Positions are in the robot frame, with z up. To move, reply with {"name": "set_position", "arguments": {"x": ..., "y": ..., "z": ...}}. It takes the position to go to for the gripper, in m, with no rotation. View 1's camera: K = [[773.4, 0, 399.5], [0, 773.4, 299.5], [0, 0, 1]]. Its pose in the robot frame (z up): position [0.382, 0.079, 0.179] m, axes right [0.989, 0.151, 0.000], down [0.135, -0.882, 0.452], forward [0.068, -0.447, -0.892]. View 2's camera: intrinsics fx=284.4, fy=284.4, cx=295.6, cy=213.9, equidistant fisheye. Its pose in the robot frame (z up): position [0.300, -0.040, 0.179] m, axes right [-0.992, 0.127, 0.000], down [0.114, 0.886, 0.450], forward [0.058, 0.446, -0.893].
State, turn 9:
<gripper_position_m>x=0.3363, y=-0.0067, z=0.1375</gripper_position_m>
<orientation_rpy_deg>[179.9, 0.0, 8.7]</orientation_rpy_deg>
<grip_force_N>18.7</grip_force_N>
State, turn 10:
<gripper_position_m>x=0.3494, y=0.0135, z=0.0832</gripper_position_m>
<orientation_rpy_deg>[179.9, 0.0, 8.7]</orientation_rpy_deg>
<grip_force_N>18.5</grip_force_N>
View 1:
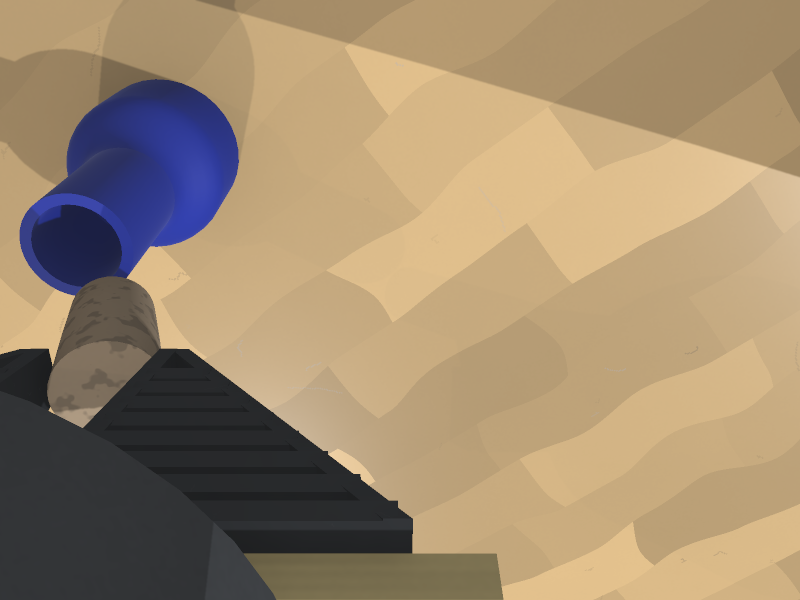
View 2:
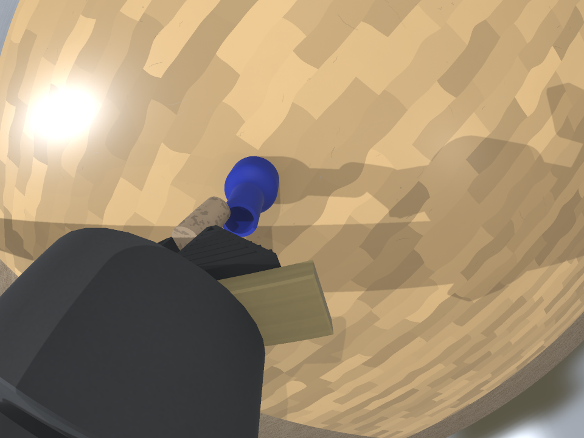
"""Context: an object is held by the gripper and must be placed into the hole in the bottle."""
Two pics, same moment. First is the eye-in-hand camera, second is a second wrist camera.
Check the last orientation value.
[179.9, 0.0, 8.7]

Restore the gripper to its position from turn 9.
{"name": "set_position", "arguments": {"x": 0.3363, "y": -0.0067, "z": 0.1375}}
